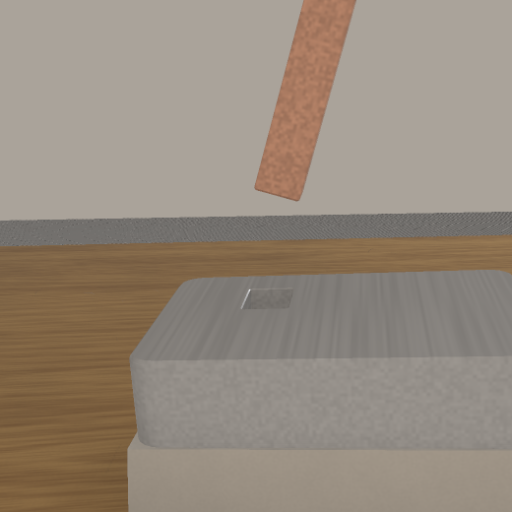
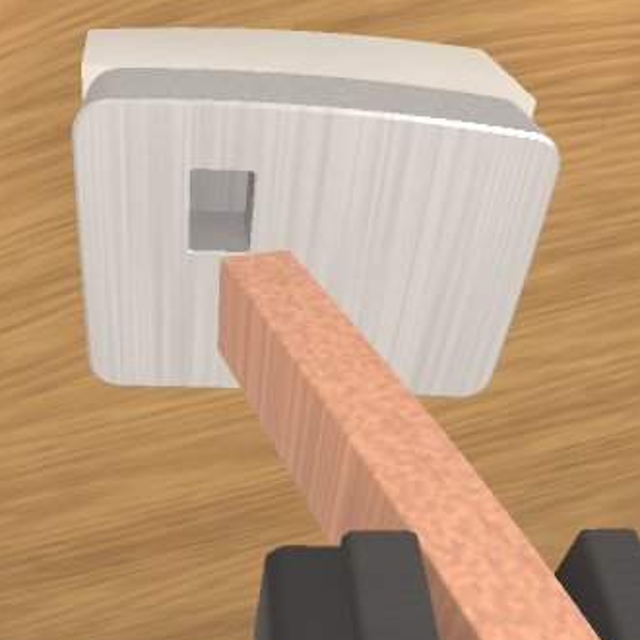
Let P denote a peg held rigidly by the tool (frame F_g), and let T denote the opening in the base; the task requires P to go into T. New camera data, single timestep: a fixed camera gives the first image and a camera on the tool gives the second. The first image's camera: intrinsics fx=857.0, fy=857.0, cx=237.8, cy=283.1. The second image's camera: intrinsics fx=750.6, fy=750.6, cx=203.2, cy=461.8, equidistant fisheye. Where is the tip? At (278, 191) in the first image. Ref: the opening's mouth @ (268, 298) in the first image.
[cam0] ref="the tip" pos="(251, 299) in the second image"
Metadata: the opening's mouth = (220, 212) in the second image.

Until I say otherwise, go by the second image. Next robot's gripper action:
Tilt the peg's rear end 18.4 degrees to the left, pivoting on its tip. Shift the peg 4.0 mm to the left and 1.1 mm toward the viewer. Then guide it straight in.
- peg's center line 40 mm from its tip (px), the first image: (326, 15)
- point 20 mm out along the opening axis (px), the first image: (263, 216)
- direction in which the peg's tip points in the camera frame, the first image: [-0.25, 0.93, 0.26]
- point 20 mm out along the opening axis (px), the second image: (222, 273)
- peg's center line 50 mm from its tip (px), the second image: (428, 555)
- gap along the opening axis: 25.9 mm
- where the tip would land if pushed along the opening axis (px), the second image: (244, 216)
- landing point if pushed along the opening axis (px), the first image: (285, 298)
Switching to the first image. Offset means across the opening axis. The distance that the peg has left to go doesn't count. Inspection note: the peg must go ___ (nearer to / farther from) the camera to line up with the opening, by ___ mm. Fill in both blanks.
Farther from, 1.1 mm
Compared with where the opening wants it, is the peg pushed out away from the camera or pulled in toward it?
Pulled in
